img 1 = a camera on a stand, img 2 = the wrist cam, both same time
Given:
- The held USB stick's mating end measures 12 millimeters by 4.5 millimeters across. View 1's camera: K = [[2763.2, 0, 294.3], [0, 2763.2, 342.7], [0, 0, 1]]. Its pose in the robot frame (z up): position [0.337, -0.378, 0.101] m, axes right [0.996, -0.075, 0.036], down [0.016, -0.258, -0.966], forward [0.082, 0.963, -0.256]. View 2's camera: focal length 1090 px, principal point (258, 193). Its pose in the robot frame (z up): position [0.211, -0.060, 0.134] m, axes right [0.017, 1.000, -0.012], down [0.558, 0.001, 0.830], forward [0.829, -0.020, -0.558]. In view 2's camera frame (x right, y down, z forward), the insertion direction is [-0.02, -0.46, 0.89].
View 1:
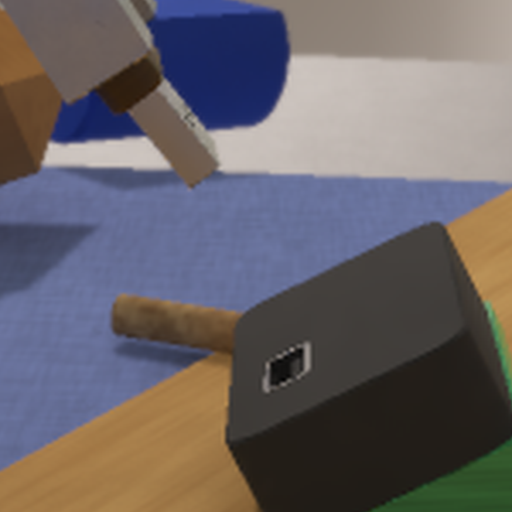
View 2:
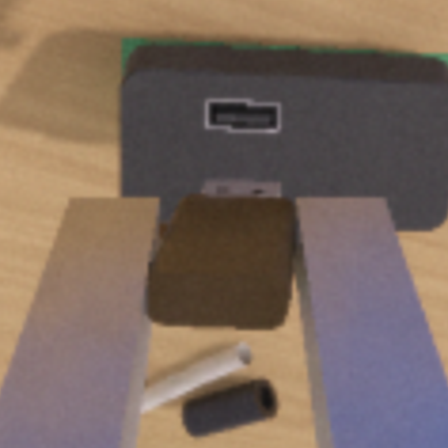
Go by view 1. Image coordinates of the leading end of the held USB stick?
(203, 166)

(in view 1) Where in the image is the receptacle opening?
(287, 367)

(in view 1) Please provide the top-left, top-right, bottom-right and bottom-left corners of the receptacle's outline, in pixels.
(269, 362), (305, 344), (305, 372), (268, 390)

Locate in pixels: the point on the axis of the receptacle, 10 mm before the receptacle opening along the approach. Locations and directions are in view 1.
(248, 293)

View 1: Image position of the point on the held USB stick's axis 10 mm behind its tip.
(149, 98)

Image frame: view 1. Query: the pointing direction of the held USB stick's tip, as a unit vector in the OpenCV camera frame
[0.60, 0.75, 0.29]

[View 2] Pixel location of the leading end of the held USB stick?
(243, 194)

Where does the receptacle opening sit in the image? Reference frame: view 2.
(243, 115)

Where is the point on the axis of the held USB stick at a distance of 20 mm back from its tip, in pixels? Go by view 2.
(232, 235)

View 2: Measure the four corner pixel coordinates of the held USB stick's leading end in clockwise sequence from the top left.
(205, 179), (281, 181), (281, 209), (204, 206)

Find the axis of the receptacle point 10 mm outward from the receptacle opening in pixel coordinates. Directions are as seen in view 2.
(244, 139)

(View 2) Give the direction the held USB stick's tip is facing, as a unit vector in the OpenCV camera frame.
[0.06, -0.29, 0.96]

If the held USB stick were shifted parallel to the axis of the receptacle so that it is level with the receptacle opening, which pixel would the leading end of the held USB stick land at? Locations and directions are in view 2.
(242, 126)

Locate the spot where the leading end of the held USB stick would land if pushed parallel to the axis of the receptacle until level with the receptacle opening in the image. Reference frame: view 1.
(303, 359)

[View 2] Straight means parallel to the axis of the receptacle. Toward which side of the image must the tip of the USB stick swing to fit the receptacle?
Left

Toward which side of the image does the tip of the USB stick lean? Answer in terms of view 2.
Right

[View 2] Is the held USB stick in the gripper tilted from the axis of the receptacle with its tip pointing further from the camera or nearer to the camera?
Further

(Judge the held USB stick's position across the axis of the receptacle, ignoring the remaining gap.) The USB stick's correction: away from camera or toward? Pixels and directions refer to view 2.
Toward the camera.

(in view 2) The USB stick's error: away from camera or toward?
Away from the camera.

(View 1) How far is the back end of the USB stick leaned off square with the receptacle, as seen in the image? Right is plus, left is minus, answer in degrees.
-11°

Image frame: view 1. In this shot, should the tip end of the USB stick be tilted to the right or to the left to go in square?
It should be tilted to the left.
